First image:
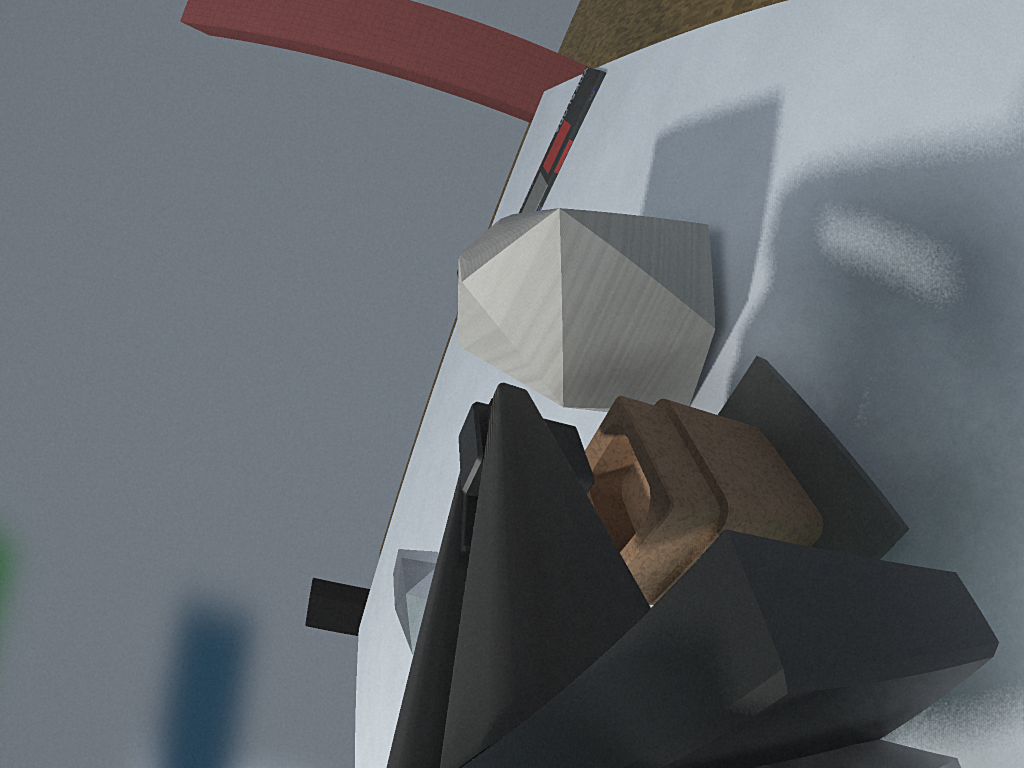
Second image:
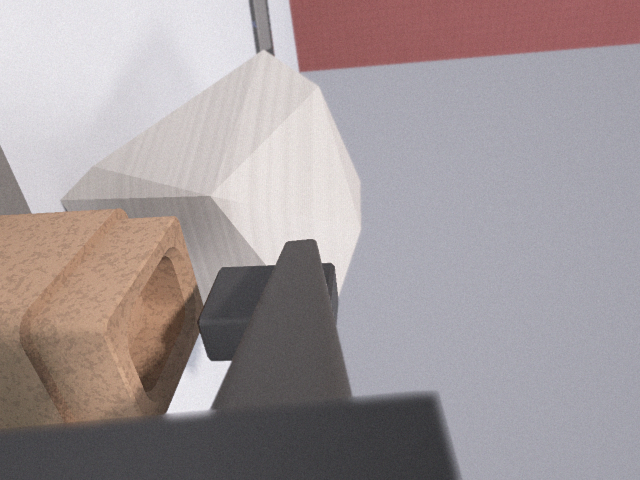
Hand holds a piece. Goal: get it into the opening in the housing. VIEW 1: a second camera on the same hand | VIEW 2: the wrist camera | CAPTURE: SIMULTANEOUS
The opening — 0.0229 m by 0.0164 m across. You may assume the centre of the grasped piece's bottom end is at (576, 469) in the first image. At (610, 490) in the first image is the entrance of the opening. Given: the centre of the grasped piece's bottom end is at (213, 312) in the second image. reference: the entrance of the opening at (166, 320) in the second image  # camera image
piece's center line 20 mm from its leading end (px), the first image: (477, 447)
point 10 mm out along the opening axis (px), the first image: (565, 481)
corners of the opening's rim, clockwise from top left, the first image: (614, 422), (650, 504), (605, 561), (579, 479)
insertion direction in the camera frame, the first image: [0.92, 0.25, 0.30]
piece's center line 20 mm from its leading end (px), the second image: (323, 308)
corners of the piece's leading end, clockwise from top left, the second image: (219, 269), (228, 304), (207, 359), (196, 322)
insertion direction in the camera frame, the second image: [-0.99, 0.05, 0.11]
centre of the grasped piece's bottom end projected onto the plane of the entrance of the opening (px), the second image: (173, 313)
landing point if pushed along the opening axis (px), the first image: (609, 476)

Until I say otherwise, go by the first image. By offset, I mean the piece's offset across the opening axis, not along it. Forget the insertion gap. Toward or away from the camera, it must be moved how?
Toward the camera

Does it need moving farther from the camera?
No.

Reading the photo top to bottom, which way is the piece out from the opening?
Toward the top

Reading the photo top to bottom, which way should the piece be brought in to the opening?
Toward the bottom
